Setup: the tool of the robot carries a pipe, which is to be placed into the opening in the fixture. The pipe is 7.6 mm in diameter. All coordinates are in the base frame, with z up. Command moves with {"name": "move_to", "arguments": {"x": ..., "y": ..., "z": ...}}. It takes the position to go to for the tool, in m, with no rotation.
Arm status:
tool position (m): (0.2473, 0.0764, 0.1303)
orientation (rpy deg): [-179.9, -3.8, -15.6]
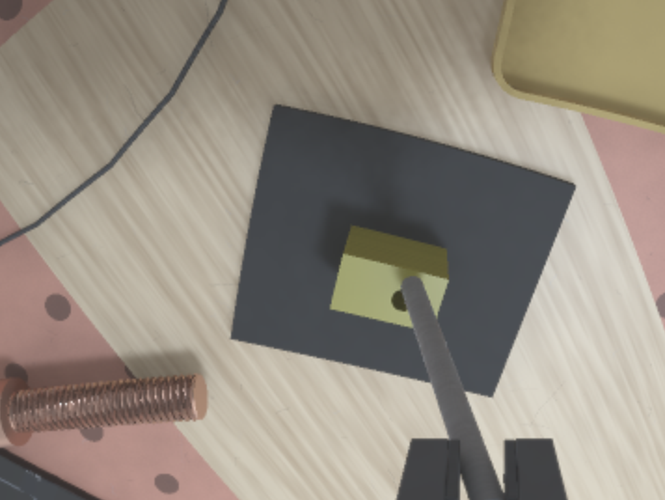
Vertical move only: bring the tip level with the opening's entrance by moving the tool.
{"name": "move_to", "arguments": {"x": 0.2473, "y": 0.0764, "z": 0.1280}}
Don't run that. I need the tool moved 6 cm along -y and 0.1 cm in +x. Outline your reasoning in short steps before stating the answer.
Now at (0.2473, 0.0764, 0.1303)
Move by (0.0010, -0.0600, 0.0000)
x: 0.2473 + 0.0010 = 0.2483
y: 0.0764 - 0.0600 = 0.0164
z: 0.1303 + 0.0000 = 0.1303
Answer: {"name": "move_to", "arguments": {"x": 0.2483, "y": 0.0164, "z": 0.1303}}
